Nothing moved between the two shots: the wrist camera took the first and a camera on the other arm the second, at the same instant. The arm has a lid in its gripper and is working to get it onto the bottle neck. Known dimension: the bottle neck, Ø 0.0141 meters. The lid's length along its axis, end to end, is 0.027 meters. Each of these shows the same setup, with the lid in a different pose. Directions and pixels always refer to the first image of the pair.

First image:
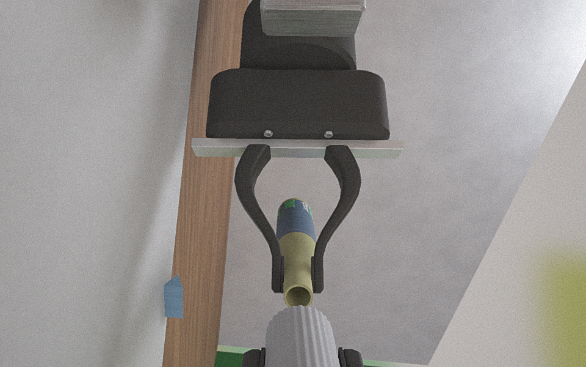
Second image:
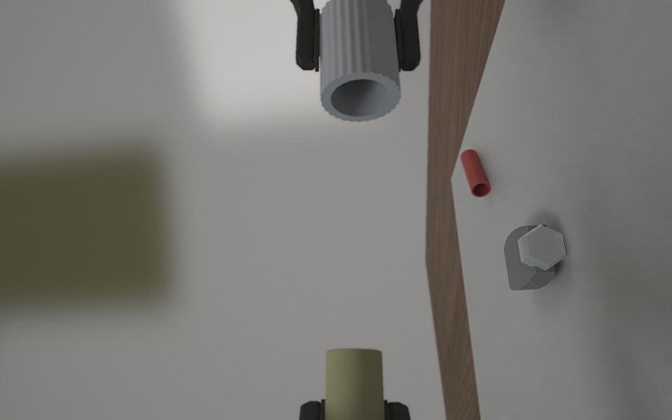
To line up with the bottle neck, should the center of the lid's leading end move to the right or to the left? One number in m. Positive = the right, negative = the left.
0.0004

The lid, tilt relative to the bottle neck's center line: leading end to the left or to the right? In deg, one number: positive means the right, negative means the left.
-2

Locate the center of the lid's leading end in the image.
[299, 334]

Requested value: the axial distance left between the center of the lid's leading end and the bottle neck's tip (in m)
0.0599 m

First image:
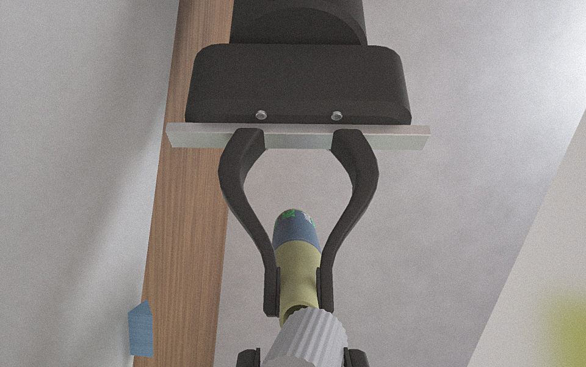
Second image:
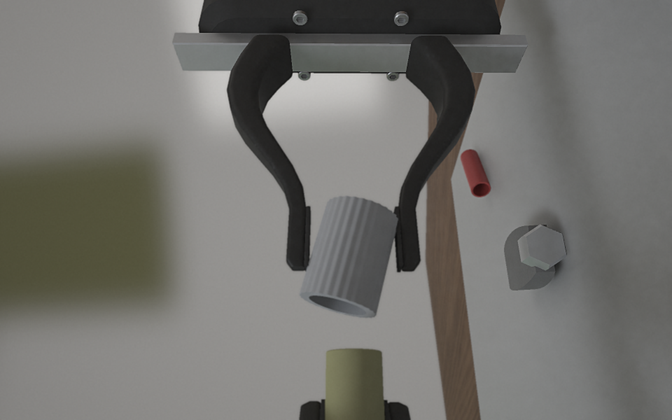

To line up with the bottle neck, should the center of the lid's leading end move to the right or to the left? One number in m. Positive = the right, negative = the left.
-0.0042

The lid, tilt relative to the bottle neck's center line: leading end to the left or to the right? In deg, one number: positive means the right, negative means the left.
15

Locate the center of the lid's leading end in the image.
[314, 338]

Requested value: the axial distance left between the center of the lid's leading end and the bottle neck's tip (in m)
0.0115 m

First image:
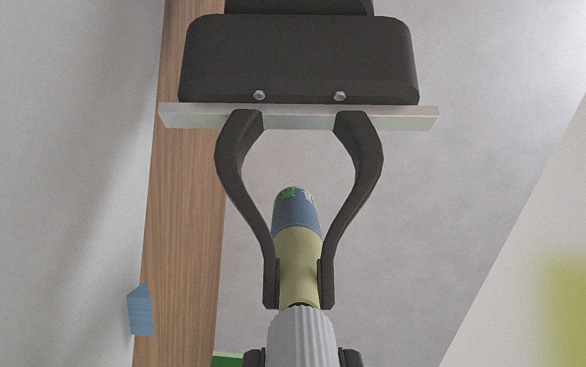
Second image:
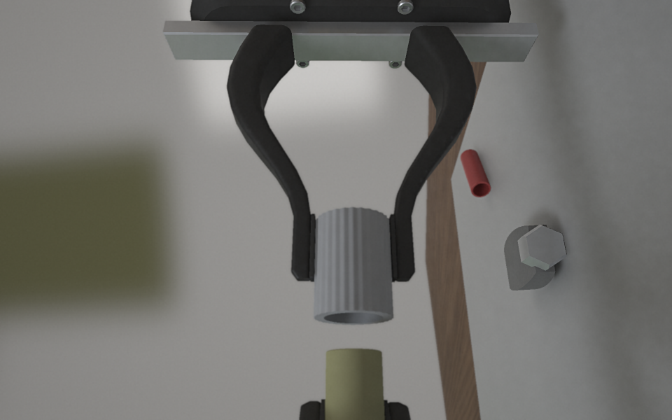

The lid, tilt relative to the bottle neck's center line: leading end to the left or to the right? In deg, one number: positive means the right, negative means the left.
0

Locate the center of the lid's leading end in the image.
[300, 334]

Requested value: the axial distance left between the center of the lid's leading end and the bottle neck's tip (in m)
0.0084 m
